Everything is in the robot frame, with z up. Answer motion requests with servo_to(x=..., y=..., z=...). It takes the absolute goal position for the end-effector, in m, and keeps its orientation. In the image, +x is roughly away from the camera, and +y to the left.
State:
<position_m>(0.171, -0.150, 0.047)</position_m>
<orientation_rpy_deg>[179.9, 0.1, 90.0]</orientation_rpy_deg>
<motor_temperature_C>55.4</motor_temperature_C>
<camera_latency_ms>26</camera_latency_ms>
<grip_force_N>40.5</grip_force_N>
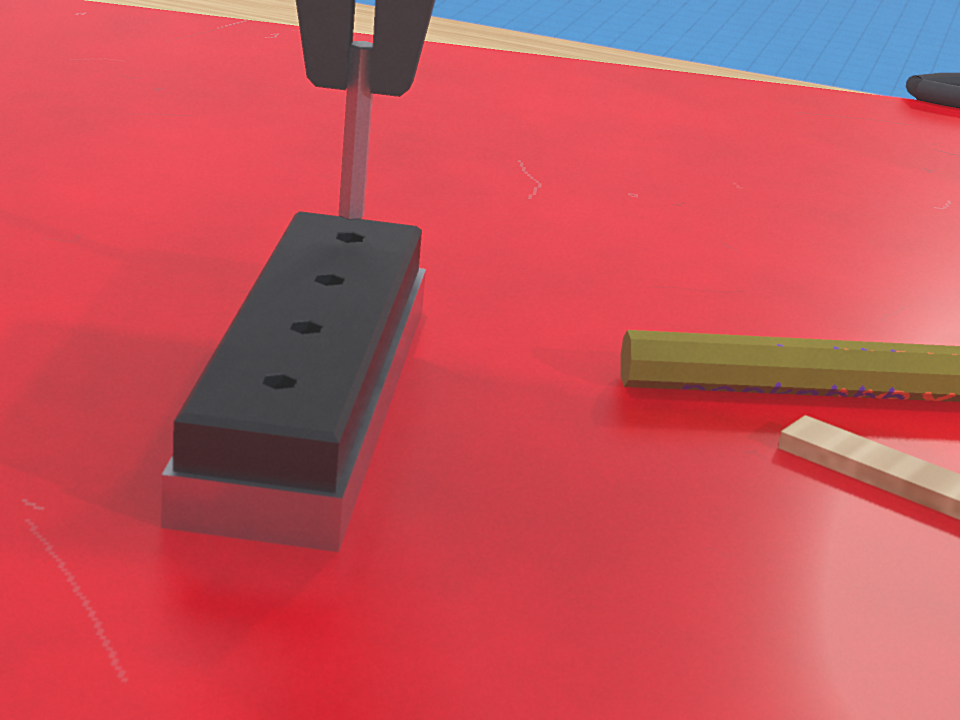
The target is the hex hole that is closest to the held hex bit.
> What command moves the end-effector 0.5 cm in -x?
servo_to(x=0.166, y=-0.150, z=0.047)

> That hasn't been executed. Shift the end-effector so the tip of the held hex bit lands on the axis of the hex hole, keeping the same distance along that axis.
servo_to(x=0.171, y=-0.150, z=0.047)
